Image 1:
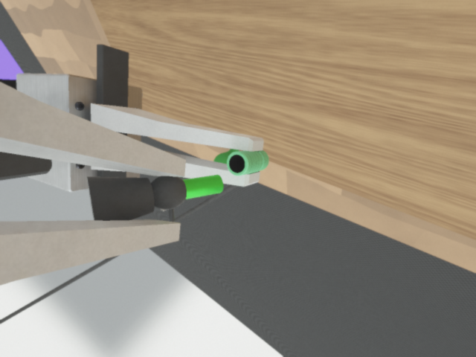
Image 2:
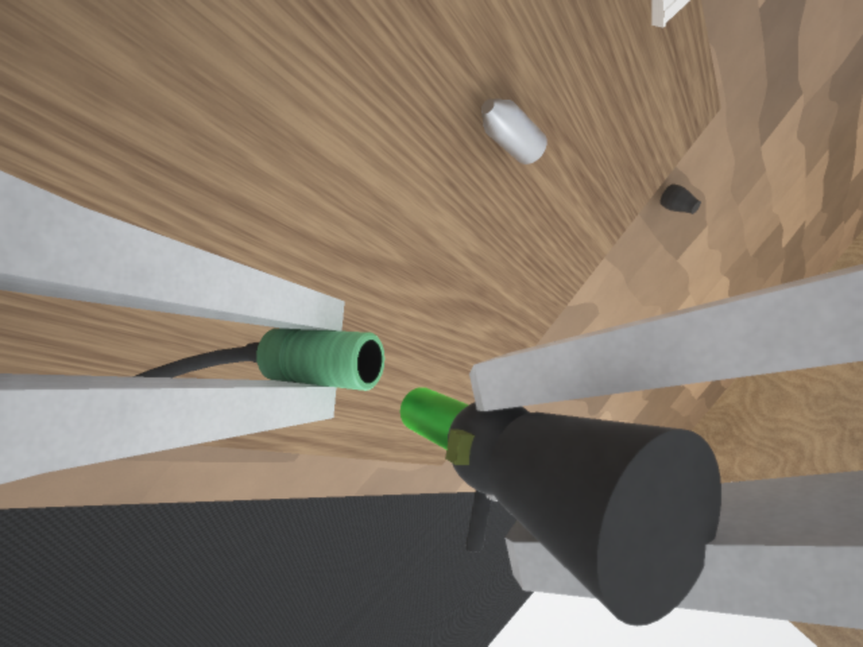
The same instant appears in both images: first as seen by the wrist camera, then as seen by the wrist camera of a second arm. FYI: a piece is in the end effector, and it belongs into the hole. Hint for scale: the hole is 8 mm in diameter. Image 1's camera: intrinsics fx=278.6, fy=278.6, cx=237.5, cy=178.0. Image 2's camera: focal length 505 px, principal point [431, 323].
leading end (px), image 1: [219, 183]
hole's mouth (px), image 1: [236, 163]
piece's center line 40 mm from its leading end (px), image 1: [110, 201]
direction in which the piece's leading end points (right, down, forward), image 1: [0.86, -0.14, 0.48]
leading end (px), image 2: [418, 408]
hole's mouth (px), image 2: [370, 361]
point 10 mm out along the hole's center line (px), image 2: [418, 365]
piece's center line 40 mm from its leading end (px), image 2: [616, 503]
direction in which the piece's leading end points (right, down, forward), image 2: [-0.52, -0.10, 0.85]
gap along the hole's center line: 11.2 mm
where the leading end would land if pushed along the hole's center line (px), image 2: [363, 401]
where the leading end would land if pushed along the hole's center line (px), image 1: [233, 179]

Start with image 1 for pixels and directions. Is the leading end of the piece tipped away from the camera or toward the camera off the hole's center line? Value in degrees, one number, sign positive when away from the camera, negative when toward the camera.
-31.1

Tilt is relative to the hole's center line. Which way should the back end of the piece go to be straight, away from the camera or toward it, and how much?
Toward the camera, 31.1 degrees.

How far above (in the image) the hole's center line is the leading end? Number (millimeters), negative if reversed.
-6.3

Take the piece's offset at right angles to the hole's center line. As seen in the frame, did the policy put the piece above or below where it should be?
Below

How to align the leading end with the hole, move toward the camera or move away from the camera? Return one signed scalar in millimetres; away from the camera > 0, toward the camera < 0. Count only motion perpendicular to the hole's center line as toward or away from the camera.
-3.4

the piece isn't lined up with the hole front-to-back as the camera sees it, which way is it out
back, away from the camera
